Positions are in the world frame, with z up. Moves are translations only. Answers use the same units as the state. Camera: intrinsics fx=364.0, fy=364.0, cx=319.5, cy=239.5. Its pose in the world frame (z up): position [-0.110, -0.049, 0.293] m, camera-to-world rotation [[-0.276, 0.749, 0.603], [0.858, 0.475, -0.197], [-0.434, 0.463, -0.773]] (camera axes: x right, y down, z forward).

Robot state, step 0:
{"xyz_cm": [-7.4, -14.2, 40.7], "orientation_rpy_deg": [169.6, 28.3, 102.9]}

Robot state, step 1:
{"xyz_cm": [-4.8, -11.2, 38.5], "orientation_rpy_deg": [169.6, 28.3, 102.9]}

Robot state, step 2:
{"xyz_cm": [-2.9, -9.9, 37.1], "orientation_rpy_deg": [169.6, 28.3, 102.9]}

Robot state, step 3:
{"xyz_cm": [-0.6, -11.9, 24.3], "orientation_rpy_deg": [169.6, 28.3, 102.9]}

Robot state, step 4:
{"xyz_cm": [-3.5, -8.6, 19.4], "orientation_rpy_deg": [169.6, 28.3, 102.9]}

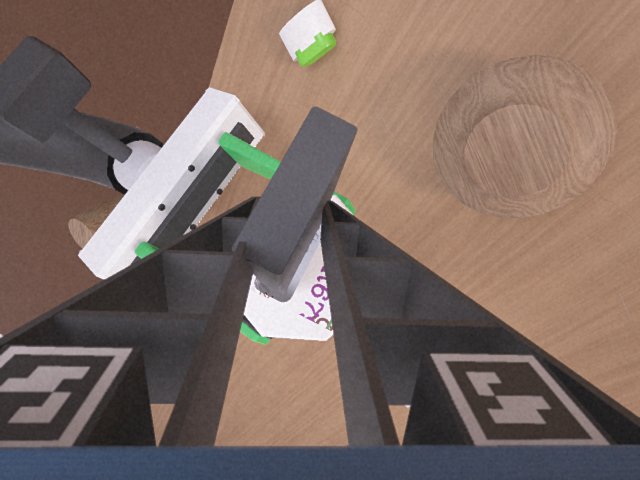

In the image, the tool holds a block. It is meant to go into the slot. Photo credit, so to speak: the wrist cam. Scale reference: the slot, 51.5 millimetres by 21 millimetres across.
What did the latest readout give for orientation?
[169.6, 28.3, 102.9]
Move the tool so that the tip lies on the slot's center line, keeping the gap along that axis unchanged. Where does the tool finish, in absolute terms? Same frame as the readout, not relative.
[-3.5, -8.6, 19.4]
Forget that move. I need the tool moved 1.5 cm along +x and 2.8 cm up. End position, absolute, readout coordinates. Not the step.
[-2.0, -8.6, 22.2]
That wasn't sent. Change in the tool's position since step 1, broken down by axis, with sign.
[1.3, 2.6, -19.1]
